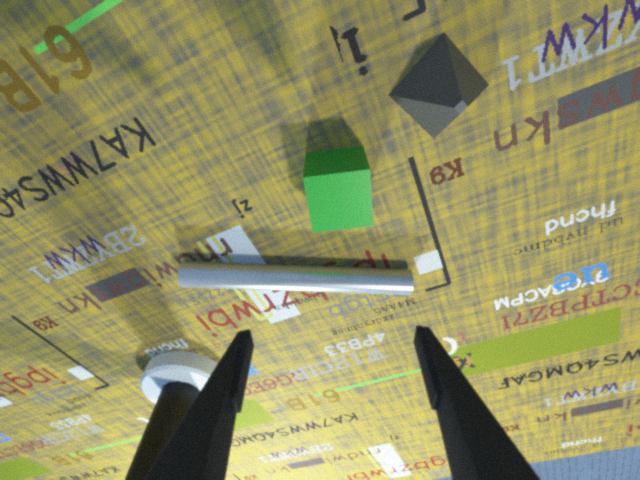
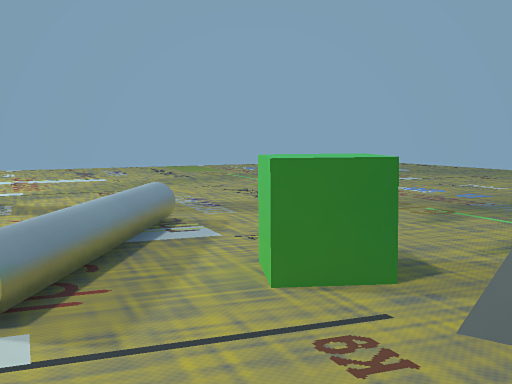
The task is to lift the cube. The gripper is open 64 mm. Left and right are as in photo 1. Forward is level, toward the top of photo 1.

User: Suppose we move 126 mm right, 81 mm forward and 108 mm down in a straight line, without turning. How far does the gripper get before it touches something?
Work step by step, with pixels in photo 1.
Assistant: Path of the gripper's tip: (332, 335) to (574, 66)
Height above the table: 138 mm to 30 mm
Nothing is in the way.
Answer: All the way
